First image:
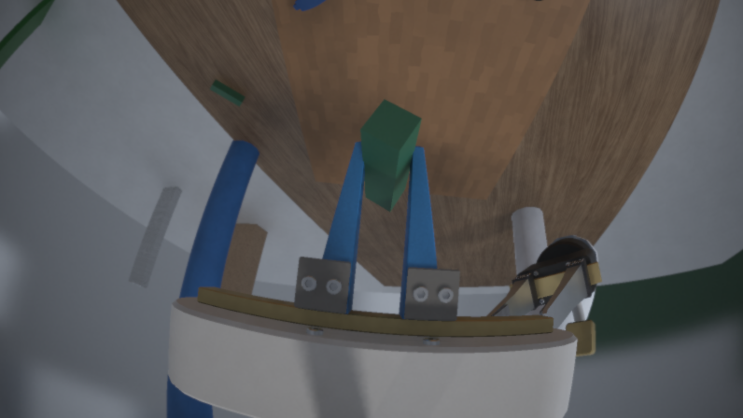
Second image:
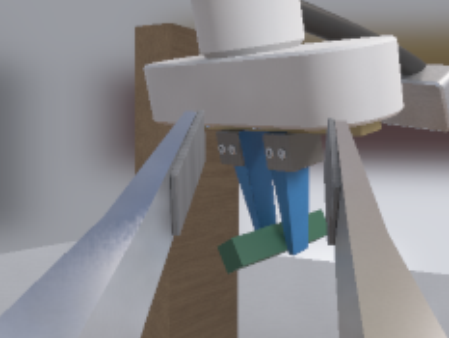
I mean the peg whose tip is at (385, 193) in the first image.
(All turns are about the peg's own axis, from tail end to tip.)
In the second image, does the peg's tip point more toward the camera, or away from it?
Toward
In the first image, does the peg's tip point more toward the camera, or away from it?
Away
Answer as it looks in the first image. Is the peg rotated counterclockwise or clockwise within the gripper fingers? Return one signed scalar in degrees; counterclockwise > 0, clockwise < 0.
-27.5
